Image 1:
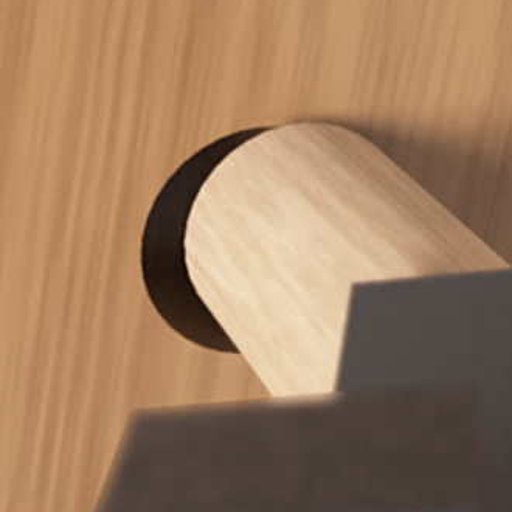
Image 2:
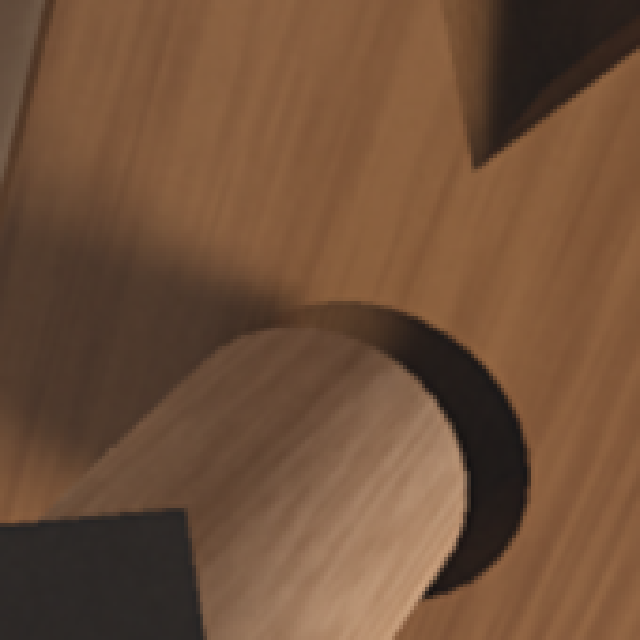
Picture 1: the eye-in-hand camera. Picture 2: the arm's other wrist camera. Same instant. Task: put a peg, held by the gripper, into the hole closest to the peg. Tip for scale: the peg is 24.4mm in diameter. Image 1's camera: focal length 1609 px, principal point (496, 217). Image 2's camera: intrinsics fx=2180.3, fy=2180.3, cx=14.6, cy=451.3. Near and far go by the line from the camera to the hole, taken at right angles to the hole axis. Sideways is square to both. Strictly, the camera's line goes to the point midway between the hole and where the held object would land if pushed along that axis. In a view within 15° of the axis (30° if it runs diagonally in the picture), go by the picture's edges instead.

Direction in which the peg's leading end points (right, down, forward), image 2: [0.46, -0.40, 0.79]
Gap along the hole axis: 1.9 mm
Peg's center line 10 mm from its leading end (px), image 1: (332, 270)
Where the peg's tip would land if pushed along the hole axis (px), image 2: (321, 461)
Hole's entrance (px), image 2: (364, 456)
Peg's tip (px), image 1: (297, 230)
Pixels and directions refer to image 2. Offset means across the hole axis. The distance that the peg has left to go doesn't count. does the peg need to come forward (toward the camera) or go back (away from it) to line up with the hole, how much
forward, 2.8 mm
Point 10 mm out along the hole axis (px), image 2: (321, 514)
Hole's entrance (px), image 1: (261, 242)
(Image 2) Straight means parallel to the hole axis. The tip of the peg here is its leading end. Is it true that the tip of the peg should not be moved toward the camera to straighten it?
No
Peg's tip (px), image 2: (313, 472)
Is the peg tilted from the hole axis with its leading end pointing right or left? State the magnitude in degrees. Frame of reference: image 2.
Right, 1 degree
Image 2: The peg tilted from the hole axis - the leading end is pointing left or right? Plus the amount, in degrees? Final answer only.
Right, 1 degree
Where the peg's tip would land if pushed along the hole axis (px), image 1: (291, 224)
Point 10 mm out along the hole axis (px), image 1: (293, 278)
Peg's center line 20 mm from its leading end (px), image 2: (215, 587)
